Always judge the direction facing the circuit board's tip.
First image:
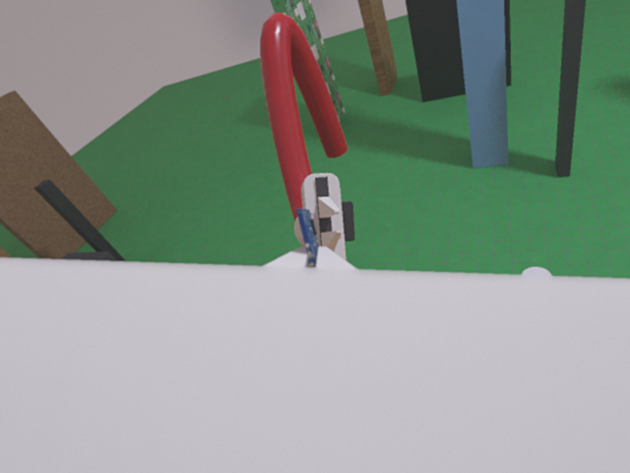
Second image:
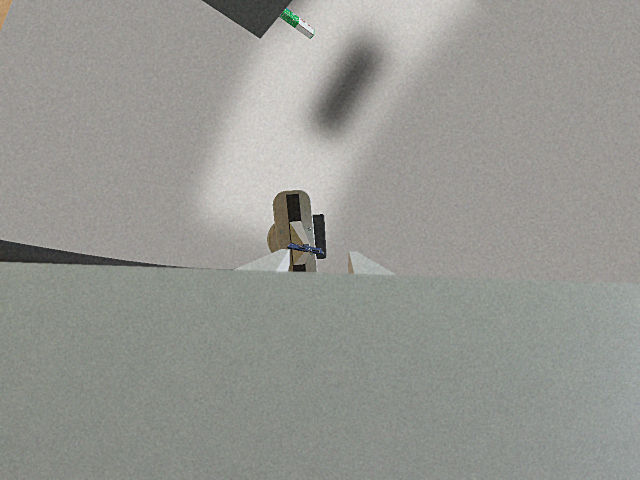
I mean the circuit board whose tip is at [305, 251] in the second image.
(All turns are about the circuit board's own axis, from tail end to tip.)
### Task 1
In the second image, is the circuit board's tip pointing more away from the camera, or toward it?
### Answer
toward
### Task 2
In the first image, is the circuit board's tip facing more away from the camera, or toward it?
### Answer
away
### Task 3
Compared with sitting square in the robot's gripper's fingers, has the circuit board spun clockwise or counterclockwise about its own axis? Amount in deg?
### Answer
16 deg clockwise
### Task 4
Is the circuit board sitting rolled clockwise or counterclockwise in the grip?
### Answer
clockwise
